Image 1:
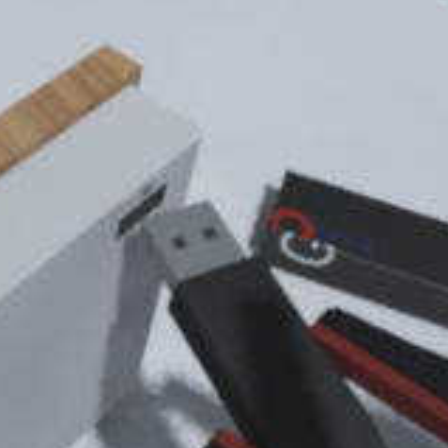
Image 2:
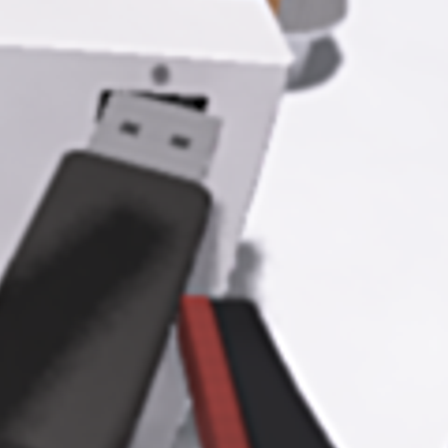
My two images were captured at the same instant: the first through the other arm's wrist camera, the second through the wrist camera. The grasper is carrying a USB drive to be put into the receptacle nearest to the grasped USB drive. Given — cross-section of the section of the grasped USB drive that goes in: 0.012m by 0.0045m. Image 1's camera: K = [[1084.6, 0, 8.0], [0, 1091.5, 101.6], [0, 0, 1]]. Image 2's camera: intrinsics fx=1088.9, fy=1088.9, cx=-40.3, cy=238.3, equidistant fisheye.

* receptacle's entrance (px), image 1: (141, 211)
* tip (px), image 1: (172, 217)
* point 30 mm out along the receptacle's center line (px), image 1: (305, 325)
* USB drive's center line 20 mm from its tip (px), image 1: (241, 326)
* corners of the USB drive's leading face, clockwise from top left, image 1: (141, 219), (209, 197), (202, 215), (135, 237)
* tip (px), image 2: (166, 118)
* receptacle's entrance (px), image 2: (152, 110)
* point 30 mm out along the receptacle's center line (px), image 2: (197, 301)
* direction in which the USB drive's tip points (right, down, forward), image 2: [0.38, -0.67, 0.64]
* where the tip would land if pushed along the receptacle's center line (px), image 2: (158, 90)
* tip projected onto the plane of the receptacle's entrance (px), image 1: (145, 198)
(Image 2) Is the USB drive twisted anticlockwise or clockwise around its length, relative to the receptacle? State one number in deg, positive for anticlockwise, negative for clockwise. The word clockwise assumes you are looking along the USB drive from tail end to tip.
2.5
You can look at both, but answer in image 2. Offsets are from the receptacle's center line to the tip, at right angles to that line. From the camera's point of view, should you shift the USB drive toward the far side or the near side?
The far side
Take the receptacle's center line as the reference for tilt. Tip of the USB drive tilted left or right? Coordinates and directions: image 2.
Right
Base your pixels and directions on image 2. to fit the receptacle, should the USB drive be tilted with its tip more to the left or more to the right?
left
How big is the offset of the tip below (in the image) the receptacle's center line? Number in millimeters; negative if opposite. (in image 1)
-1.9
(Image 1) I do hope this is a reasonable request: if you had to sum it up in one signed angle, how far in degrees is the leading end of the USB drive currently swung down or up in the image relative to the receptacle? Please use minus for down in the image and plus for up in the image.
+20.8°
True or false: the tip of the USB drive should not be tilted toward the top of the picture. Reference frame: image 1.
True
